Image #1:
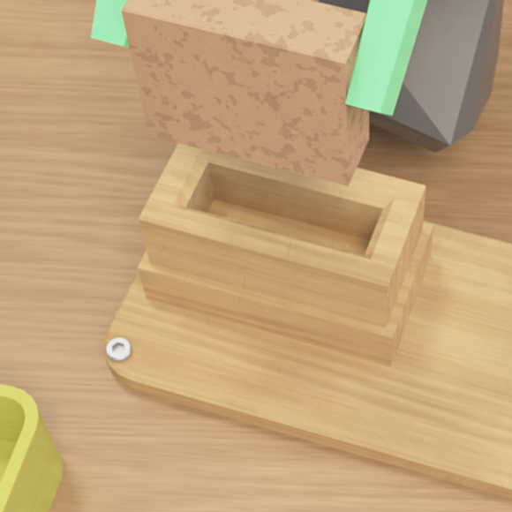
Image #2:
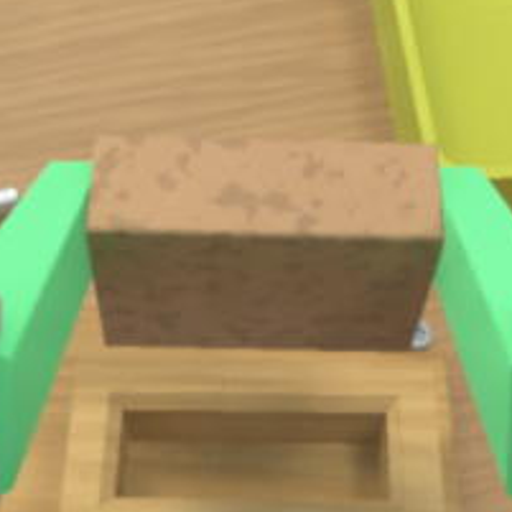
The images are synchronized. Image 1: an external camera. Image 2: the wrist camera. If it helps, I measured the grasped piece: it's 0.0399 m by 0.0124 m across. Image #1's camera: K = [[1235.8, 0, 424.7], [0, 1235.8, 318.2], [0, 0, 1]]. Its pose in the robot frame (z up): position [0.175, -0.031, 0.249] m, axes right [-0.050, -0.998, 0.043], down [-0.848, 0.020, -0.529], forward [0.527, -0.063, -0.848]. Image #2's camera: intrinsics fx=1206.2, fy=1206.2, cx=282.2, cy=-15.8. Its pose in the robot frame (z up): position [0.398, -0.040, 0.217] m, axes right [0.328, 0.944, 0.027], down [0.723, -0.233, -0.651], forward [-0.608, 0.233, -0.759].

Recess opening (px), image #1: (284, 202)
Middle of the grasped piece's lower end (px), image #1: (259, 138)
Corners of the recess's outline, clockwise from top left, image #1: (207, 156), (383, 202), (364, 249), (184, 201)
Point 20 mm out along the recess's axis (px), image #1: (278, 141)
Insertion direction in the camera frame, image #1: [-0.04, 0.53, 0.85]
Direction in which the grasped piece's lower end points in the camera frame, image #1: [-0.03, 0.55, 0.83]
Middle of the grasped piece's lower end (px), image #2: (258, 306)
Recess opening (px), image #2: (254, 449)
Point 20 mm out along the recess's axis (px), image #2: (255, 396)
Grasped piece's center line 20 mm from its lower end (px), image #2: (263, 235)
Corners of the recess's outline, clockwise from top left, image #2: (121, 404), (388, 407), (392, 496), (113, 493)
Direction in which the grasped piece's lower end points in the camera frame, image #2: [-0.04, 0.63, 0.77]
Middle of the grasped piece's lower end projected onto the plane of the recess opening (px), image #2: (256, 394)
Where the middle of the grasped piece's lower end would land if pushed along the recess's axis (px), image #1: (269, 231)
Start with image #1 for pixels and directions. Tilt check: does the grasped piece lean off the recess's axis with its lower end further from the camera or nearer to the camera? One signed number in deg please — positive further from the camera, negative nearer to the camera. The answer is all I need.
-2
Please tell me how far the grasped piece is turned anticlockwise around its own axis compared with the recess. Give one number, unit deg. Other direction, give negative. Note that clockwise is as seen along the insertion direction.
0
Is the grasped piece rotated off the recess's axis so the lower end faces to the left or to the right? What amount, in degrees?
0 deg
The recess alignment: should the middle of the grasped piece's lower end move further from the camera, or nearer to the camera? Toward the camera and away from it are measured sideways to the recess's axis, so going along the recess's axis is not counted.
Further
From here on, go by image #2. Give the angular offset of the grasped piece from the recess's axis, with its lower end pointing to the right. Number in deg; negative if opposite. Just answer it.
-1
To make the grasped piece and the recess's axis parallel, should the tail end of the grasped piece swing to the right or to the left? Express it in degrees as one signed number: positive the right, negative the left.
-1
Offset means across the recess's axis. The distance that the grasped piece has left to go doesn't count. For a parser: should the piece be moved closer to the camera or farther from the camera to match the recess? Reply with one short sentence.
It should be moved closer to the camera.
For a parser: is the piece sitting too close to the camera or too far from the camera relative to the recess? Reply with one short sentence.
It is too far from the camera.
